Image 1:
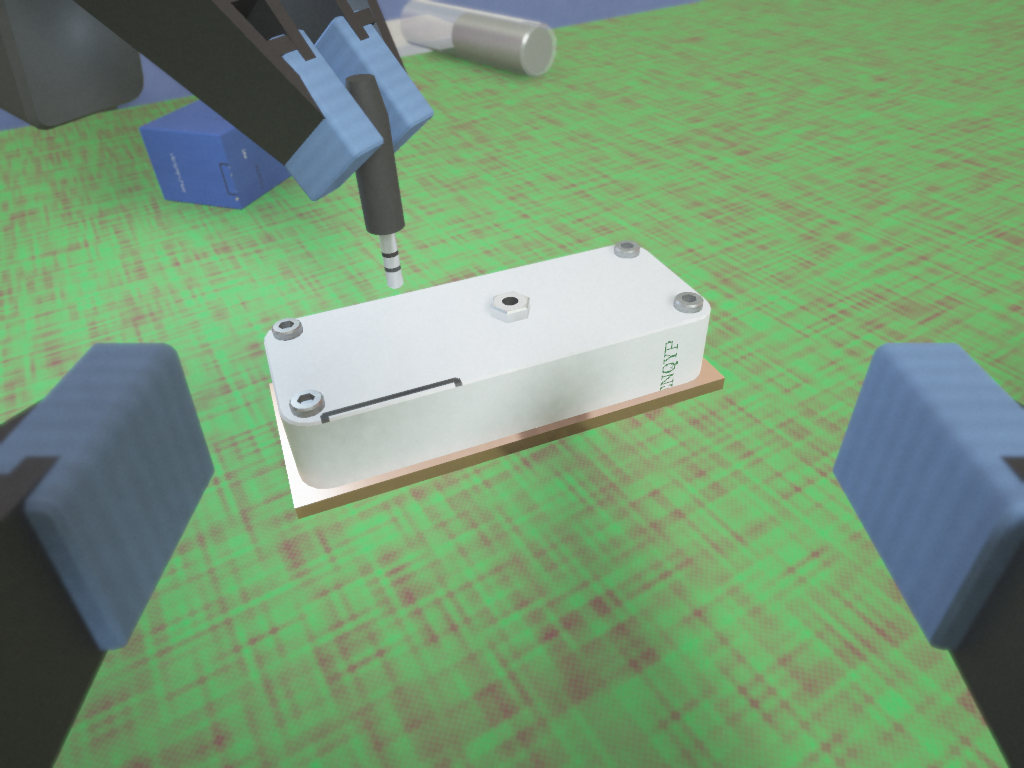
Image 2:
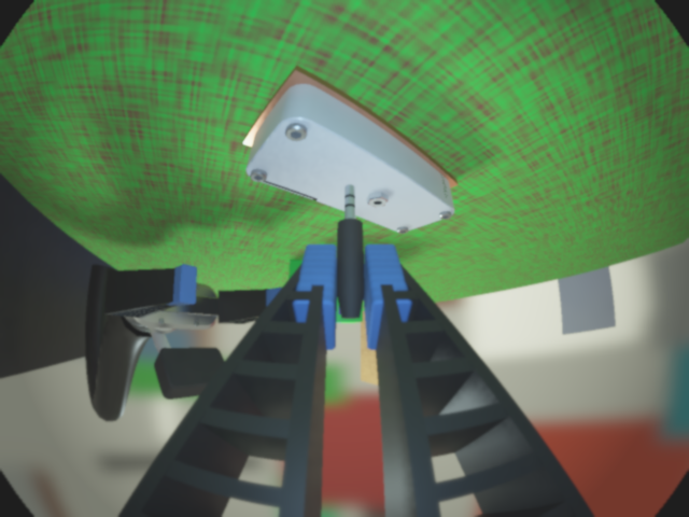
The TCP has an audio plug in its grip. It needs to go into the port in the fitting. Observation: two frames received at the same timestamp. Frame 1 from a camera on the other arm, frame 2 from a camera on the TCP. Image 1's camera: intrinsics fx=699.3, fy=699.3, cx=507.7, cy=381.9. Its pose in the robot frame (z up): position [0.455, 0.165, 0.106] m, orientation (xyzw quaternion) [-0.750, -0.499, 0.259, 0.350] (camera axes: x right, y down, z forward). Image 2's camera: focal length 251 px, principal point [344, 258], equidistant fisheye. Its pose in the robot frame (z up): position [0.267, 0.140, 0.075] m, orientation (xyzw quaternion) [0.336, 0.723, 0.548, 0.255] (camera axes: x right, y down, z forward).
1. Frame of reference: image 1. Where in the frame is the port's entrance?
[510, 301]
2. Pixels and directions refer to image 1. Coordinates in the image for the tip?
[395, 285]
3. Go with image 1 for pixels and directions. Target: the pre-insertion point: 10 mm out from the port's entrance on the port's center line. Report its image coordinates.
[508, 261]
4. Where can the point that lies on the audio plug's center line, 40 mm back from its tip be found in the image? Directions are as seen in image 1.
[363, 95]
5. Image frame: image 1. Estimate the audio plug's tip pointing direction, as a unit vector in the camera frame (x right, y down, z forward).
[0.05, 0.79, 0.62]
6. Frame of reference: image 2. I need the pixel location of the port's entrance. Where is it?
[377, 202]
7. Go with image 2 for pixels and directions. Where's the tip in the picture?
[349, 186]
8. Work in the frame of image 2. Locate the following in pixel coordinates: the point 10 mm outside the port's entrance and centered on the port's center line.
[379, 224]
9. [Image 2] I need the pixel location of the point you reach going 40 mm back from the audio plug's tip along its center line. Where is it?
[350, 307]
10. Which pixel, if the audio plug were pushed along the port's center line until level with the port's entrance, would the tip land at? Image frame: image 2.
[349, 173]
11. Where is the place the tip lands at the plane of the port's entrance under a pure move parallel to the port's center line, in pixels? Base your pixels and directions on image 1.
[399, 306]
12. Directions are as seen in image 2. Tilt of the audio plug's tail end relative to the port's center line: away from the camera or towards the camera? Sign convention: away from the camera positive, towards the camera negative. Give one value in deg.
-1
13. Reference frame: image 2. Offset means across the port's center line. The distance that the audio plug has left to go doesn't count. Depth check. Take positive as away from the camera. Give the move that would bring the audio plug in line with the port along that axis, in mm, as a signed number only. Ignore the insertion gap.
+23
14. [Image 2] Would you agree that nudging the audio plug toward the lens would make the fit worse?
Yes
